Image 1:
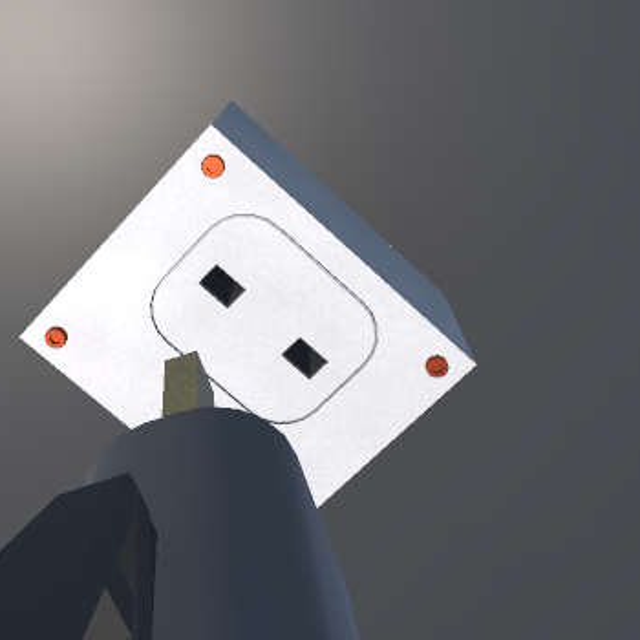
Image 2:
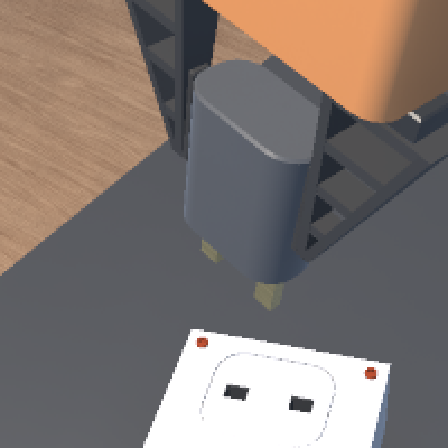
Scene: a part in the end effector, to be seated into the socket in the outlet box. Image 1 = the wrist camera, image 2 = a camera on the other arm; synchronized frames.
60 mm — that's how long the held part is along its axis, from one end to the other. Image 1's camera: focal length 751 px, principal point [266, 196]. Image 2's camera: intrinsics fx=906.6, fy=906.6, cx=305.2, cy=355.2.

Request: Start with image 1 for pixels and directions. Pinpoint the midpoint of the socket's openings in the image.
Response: [263, 322]
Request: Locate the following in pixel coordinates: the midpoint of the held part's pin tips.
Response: [218, 443]
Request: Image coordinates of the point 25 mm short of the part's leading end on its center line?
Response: [228, 615]
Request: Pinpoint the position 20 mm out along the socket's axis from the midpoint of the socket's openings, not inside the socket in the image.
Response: [256, 370]
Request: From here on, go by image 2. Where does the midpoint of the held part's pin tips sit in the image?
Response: [239, 278]
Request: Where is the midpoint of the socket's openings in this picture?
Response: [268, 398]
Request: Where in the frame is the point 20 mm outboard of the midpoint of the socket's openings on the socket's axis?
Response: [264, 361]
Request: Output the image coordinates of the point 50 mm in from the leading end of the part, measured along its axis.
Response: [261, 141]
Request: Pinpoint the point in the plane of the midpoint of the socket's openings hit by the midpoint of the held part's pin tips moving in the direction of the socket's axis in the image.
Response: [252, 386]
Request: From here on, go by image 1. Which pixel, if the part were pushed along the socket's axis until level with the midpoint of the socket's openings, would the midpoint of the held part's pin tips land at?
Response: [251, 291]
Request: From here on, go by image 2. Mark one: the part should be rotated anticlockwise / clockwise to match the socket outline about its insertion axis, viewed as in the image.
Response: anticlockwise
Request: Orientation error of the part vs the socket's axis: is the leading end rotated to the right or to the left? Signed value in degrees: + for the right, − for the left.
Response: -11
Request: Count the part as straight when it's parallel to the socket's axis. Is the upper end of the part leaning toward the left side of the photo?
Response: No
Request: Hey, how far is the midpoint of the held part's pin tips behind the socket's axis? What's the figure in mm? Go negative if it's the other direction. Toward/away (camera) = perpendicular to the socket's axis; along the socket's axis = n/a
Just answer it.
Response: 5.2
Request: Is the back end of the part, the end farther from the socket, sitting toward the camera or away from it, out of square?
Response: Toward the camera
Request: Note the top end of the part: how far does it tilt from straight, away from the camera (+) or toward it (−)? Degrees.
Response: -3°
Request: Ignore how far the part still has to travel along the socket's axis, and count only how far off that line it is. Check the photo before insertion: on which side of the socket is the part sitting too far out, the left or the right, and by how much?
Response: The left, 4.7 mm
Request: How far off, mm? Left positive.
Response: 4.7 mm
